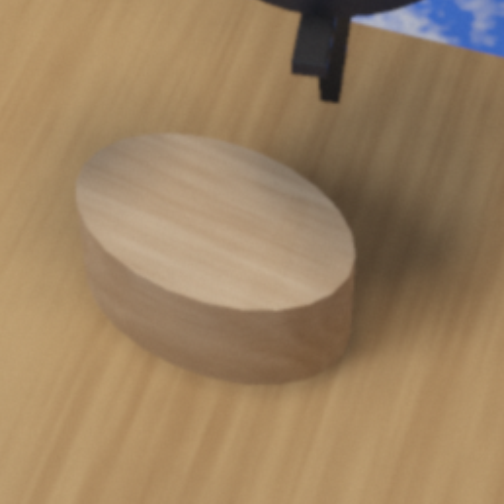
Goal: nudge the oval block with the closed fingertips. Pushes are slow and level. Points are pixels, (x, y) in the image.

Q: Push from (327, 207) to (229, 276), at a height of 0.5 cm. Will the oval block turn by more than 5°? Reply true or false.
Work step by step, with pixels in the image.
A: In the image, it goes mostly left.
The center of mass is at (215, 258). Projected to the push's height, it's at (216, 286).
The push's line passes through the center of mass.
Pushing left, through the center of mass, slides it with almost no turn.
Answer: false
